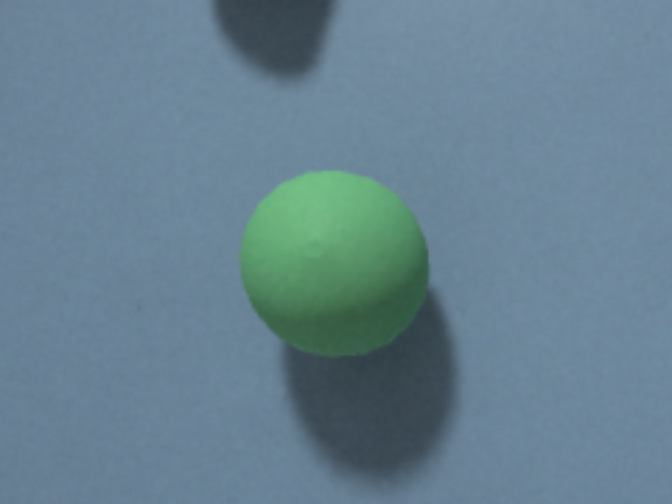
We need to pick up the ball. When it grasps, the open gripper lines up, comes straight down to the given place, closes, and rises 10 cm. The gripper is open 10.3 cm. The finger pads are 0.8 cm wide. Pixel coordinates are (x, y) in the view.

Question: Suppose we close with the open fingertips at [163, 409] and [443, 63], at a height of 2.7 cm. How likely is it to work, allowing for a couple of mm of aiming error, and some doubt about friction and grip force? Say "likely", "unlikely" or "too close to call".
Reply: too close to call
